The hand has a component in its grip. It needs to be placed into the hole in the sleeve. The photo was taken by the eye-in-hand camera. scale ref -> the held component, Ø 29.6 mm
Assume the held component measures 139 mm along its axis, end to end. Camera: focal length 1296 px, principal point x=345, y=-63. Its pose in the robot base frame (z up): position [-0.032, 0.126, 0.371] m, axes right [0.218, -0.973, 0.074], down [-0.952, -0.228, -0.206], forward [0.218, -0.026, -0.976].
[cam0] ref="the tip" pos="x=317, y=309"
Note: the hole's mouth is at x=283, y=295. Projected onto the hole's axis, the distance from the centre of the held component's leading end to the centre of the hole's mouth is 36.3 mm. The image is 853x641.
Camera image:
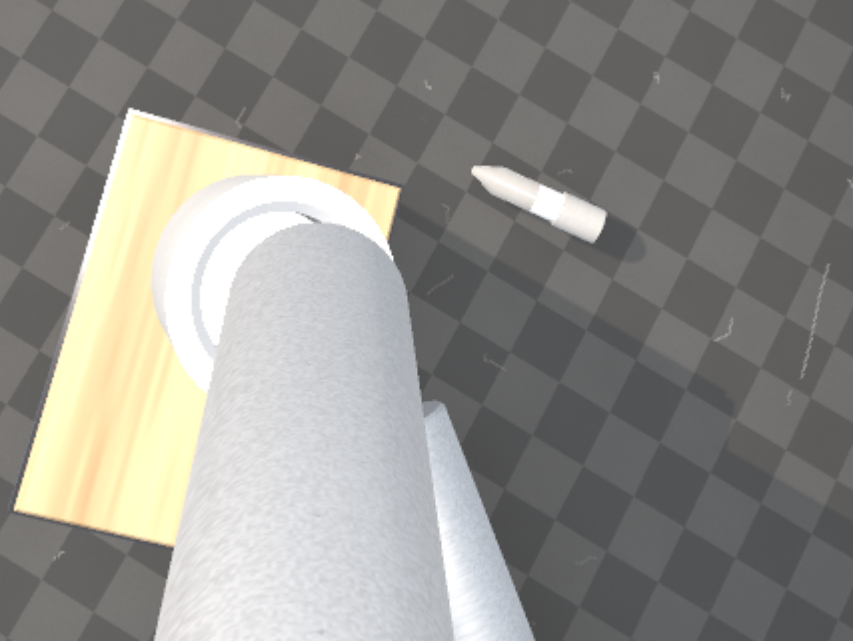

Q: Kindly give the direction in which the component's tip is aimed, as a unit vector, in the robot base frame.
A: [0.32, 0.01, -0.95]

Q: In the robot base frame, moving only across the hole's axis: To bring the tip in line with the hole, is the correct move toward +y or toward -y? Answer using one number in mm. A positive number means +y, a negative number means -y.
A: 0

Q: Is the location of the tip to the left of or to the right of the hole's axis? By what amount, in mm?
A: 0 mm

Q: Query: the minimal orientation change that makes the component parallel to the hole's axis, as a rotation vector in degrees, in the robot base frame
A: [7, 18, 2]

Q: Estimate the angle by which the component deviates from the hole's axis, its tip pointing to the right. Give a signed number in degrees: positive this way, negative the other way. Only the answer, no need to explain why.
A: 11

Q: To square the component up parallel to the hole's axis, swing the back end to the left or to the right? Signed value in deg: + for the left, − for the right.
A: -11

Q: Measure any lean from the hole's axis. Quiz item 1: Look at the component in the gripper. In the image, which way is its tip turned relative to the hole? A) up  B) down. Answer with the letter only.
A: A

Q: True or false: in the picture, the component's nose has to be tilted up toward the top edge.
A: False

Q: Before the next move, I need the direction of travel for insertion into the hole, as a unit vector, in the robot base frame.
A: [0.01, 0.13, -0.99]

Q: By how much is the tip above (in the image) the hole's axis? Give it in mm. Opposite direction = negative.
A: 1
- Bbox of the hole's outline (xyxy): [201, 212, 363, 380]
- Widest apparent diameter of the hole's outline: 170 px
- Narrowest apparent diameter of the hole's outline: 161 px
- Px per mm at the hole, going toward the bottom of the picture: 5.4
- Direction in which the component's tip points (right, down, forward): [-0.01, -0.11, 0.99]
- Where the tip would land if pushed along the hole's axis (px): x=283, y=289
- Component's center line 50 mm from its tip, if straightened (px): x=389, y=352
